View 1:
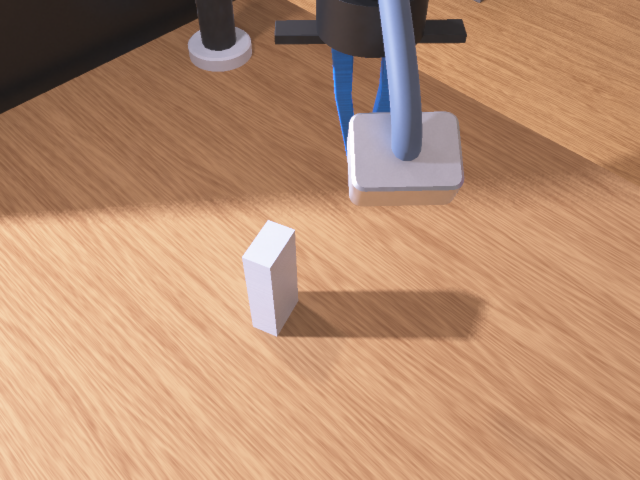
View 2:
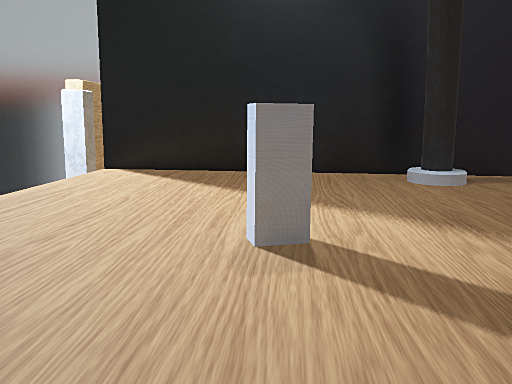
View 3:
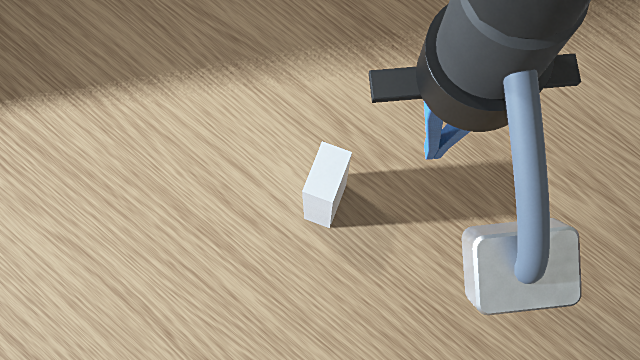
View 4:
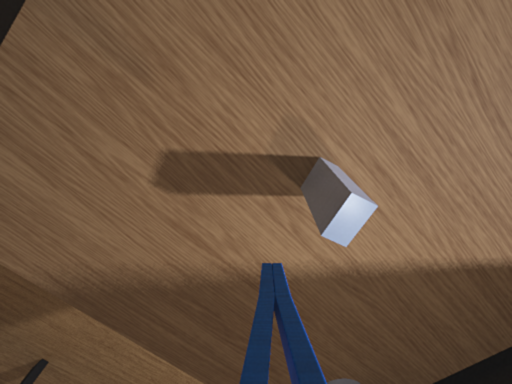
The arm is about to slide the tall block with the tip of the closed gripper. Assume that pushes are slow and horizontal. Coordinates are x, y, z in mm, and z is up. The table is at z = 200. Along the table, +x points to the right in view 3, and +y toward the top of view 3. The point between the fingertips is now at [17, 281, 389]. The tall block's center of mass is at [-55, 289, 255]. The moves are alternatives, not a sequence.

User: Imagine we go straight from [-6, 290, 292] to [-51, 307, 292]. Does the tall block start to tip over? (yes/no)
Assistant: yes

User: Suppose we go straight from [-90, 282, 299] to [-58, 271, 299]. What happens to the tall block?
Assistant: It starts to tip over.

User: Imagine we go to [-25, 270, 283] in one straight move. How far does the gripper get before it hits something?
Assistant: All the way

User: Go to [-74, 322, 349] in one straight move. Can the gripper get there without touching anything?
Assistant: Yes

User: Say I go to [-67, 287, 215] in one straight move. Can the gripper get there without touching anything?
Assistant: No

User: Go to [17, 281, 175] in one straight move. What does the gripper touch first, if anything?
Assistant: The table
